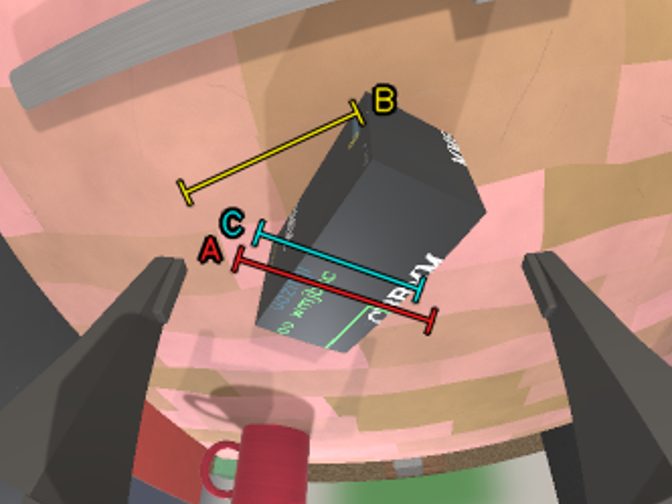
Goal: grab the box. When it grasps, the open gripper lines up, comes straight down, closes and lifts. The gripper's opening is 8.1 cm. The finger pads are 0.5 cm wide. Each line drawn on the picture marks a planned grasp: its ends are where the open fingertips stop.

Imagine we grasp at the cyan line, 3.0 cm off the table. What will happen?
It's held firmly, and lifts cleanly.
